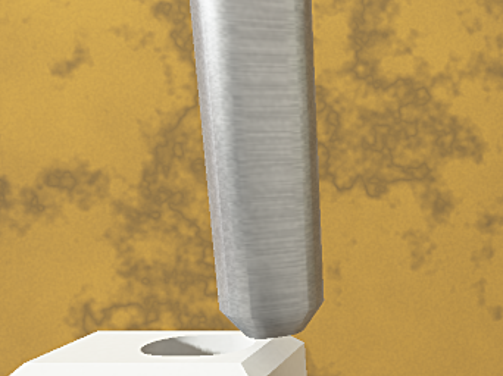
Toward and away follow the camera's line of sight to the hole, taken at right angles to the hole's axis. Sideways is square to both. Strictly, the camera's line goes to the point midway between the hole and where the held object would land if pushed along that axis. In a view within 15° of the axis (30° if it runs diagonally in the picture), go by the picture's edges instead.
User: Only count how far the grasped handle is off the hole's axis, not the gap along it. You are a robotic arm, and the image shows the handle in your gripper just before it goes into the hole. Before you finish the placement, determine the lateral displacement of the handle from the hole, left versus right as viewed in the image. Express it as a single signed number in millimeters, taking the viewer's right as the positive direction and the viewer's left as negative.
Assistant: +10.0 mm
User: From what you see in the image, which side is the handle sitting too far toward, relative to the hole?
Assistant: The right
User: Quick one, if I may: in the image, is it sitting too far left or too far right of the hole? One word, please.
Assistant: right
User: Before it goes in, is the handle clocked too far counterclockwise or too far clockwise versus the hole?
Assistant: counterclockwise
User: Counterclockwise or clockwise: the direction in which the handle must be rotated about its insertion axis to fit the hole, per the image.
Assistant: clockwise
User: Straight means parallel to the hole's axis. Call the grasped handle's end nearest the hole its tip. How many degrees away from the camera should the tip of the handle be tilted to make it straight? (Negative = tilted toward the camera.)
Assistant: -9°
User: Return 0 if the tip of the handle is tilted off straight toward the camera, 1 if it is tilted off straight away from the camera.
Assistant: 1
